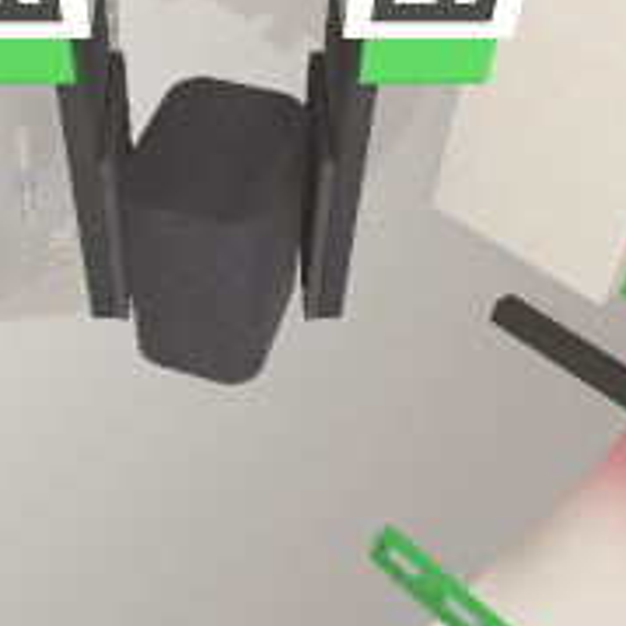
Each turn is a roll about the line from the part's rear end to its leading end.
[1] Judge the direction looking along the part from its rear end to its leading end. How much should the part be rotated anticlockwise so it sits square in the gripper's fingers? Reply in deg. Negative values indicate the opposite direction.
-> 19.4
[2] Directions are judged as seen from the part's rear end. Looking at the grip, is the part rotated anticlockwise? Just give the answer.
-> no
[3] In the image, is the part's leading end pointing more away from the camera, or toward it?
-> away
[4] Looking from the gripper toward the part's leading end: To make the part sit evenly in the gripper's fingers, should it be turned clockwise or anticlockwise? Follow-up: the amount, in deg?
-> 19.4° anticlockwise
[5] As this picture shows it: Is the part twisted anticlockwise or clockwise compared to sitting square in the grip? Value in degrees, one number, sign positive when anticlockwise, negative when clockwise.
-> -19.4
